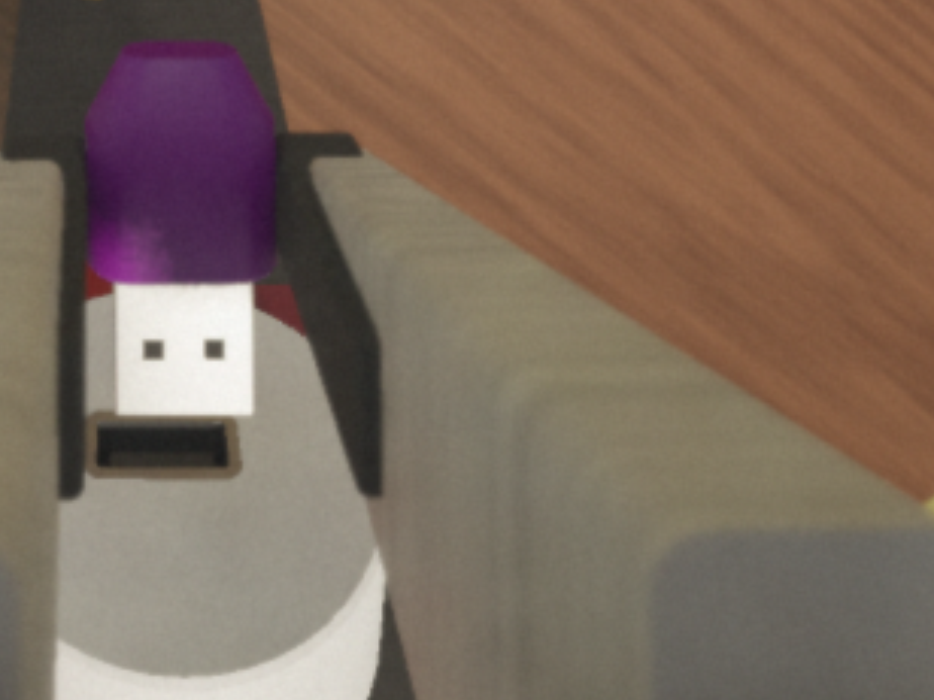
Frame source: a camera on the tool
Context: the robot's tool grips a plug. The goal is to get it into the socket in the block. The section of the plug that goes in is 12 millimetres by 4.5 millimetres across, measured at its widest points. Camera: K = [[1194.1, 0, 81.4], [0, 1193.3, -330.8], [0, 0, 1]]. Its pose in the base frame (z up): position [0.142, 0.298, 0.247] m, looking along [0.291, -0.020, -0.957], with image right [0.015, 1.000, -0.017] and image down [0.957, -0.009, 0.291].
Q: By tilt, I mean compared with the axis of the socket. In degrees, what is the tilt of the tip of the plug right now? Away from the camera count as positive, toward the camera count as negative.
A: -18.9°
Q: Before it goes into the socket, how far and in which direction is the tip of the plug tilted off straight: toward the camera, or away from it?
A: 18.9° toward the camera
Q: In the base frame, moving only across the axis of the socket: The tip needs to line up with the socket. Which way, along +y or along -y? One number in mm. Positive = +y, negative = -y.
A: -1.6
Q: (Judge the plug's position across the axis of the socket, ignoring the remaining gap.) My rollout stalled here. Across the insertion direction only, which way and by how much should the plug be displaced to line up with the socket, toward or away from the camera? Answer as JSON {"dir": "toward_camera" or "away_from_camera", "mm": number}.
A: {"dir": "away_from_camera", "mm": 4.1}
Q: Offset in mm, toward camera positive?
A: 4.1 mm
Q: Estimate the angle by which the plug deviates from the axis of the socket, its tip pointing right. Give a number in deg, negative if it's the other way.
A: 1.2
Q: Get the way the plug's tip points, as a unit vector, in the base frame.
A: [0.95, 0.00, 0.33]
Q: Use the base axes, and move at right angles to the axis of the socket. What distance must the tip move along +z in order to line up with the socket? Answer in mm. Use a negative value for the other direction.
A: -4.2
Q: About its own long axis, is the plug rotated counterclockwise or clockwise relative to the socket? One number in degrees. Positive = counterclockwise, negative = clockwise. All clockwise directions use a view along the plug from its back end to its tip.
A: 0.8
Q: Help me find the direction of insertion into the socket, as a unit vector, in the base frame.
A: [1.00, 0.00, 0.00]
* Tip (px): (183, 401)
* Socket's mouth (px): (161, 444)
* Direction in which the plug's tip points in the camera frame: [0.01, 1.00, -0.04]
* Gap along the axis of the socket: 9.9 mm
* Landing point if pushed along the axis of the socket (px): (182, 486)
